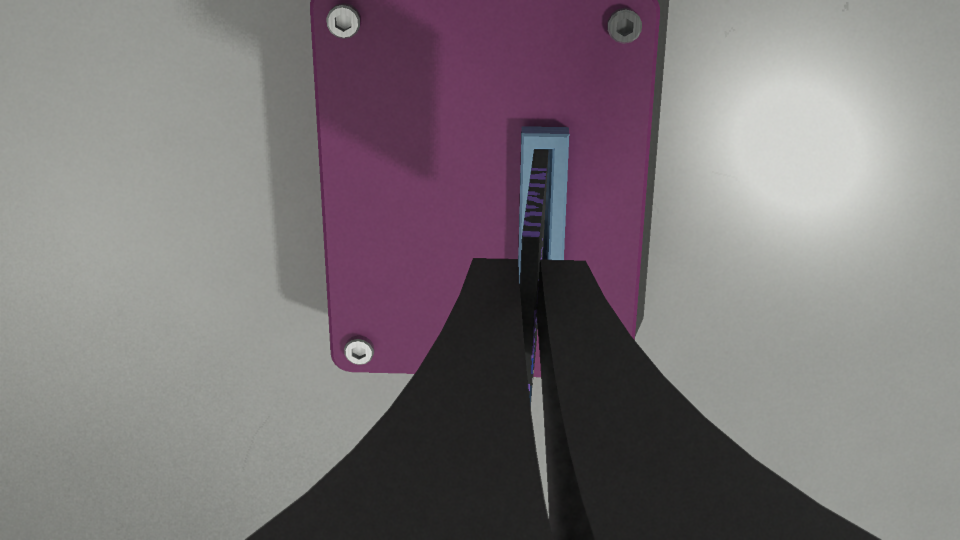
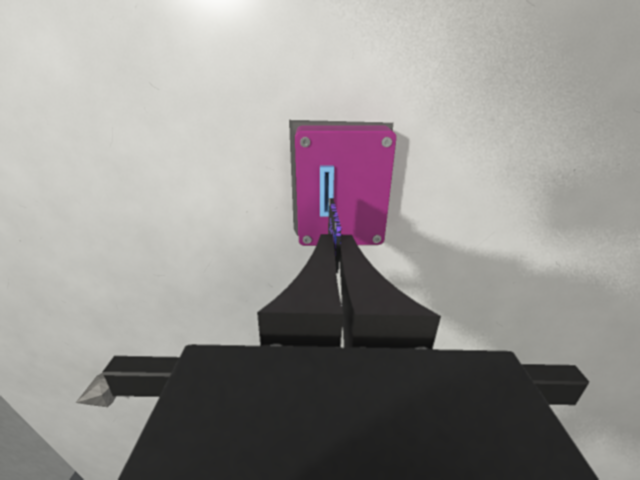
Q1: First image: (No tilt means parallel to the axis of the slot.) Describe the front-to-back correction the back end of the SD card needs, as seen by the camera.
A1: Leaning away from the camera
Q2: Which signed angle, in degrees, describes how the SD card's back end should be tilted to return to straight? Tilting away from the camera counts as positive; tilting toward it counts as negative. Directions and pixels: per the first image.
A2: +1.7°
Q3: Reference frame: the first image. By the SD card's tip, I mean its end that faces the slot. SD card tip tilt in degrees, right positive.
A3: 2.7
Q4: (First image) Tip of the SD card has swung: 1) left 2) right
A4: 2
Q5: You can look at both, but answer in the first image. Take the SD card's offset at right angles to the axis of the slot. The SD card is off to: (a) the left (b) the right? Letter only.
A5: a
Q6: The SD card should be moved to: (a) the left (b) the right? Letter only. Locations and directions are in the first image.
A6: b
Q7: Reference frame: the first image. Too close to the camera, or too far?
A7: Too close.
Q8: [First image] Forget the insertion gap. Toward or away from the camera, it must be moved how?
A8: Away from the camera
